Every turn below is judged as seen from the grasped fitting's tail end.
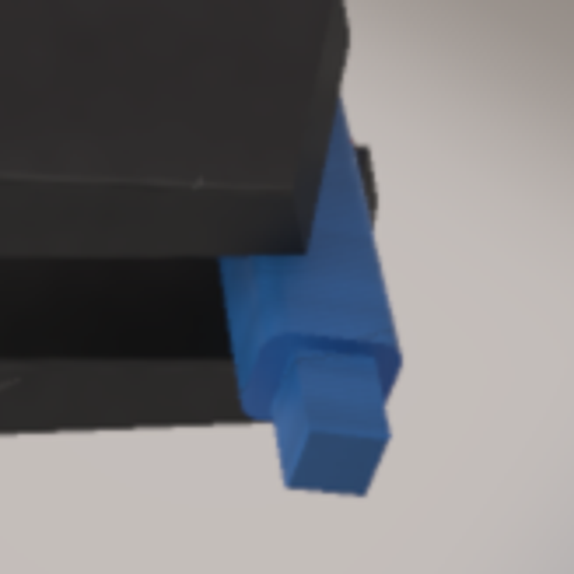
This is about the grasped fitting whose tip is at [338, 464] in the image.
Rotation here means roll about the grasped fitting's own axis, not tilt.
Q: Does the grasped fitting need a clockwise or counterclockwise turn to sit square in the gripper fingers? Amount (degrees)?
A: 25 degrees clockwise
